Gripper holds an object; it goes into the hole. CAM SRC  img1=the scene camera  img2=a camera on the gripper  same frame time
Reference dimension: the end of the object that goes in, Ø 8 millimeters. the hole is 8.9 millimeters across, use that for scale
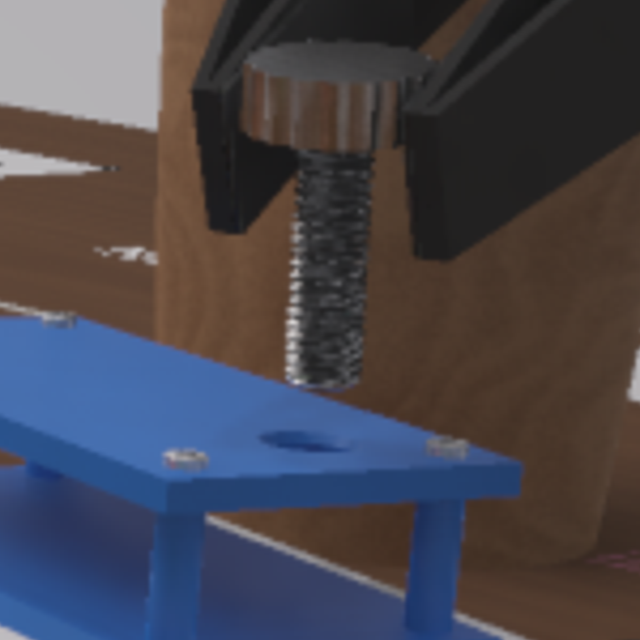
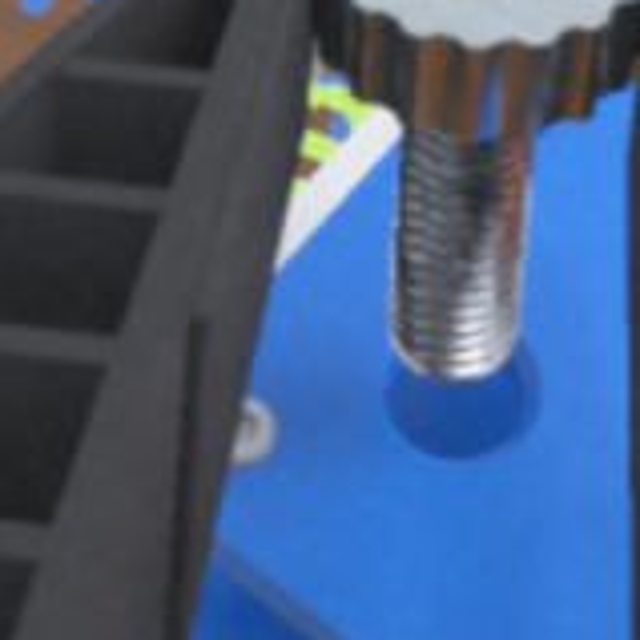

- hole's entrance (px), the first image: [310, 441]
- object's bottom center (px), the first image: [323, 380]
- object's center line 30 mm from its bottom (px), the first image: [338, 94]
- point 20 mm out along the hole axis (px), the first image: [328, 250]
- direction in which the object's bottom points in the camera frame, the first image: [0.03, 0.93, 0.37]
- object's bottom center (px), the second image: [451, 331]
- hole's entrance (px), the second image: [456, 384]
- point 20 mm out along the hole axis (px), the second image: [477, 200]
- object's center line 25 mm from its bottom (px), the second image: [477, 30]
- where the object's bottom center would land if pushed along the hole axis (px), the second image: [445, 388]
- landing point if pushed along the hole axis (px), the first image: [317, 442]

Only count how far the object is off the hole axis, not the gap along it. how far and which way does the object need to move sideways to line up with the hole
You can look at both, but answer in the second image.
0.6 mm right

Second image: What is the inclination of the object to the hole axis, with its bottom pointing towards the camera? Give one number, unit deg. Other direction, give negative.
8

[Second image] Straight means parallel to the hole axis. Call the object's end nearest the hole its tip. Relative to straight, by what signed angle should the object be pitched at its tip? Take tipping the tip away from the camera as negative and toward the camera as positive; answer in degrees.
-8°

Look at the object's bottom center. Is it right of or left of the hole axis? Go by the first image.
right

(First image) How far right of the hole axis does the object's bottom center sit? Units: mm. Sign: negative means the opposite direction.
0.7

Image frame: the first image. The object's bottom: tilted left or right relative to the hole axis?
right
